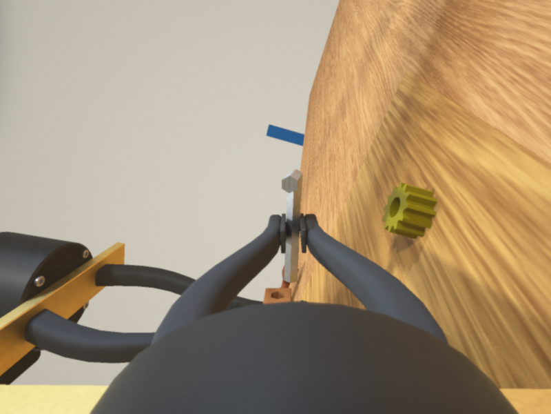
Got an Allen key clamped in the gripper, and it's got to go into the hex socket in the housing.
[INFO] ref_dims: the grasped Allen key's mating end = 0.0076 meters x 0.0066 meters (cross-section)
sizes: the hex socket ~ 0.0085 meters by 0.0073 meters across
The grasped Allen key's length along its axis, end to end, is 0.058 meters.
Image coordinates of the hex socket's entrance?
(277, 295)
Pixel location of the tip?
(290, 279)
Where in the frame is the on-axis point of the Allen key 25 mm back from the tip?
(292, 234)
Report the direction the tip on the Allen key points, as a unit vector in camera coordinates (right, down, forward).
[-0.03, 0.97, 0.25]
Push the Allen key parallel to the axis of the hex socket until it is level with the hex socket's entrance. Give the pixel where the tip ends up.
(290, 296)
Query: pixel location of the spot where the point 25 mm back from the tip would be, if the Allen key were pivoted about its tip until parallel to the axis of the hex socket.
(290, 234)
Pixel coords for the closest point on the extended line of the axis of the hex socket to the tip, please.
(277, 278)
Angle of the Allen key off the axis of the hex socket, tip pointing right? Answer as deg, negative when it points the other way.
-3
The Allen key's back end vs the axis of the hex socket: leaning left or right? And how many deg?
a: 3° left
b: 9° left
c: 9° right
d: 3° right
d
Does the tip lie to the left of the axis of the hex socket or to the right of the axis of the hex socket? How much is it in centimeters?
0.70 cm right
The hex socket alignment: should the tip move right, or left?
left
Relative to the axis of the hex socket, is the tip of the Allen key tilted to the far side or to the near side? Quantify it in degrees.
0°
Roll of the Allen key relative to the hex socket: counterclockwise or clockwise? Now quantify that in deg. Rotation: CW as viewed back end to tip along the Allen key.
Hard to tell from this view: probably between 13° clockwise and 18° counterclockwise. I'd look again from closer, or from another side.
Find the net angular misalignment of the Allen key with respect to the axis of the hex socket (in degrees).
3
